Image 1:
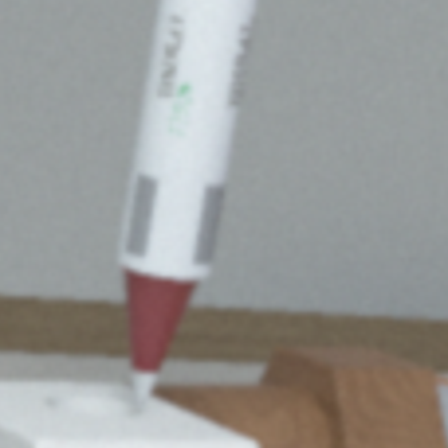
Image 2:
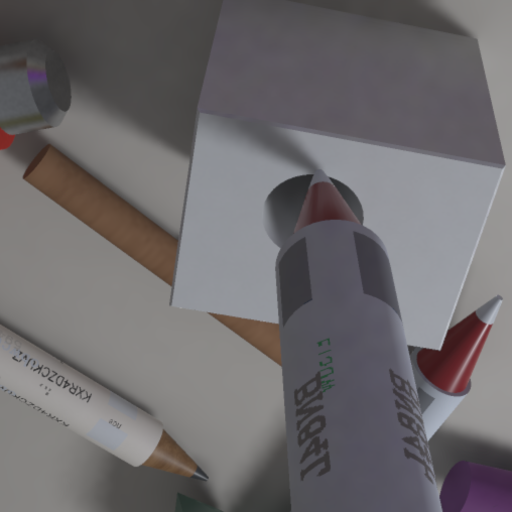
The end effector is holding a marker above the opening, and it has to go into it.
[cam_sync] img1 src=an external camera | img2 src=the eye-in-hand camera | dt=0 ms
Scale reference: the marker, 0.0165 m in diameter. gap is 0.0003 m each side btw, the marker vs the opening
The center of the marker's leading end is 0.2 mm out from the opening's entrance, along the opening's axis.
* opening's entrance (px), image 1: (94, 406)
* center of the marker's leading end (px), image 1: (139, 405)
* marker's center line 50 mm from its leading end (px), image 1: (186, 126)
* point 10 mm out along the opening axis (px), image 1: (100, 350)
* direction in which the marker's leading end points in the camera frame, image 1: [-0.16, 0.95, 0.27]
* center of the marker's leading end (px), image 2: (319, 173)
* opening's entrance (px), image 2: (312, 217)
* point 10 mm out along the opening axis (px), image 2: (311, 252)
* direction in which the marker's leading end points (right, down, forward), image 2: [-0.09, -0.61, 0.79]
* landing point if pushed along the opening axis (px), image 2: (319, 172)
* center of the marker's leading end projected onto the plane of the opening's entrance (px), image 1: (138, 406)
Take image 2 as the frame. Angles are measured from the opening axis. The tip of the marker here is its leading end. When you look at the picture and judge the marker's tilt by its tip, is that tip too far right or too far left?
The tip is too far left.
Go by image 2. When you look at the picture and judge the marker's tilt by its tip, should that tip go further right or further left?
The tip should go further right.
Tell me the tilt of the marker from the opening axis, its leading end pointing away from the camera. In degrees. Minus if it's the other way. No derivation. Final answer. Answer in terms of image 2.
0
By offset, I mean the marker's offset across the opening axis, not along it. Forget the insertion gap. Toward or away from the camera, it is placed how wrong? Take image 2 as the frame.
Too much toward the camera
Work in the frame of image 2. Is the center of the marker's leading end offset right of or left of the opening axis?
right
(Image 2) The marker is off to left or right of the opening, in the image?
Right
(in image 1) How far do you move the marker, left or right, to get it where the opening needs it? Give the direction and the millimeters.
7.6 mm left
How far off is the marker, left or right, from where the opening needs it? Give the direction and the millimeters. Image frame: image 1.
7.6 mm right
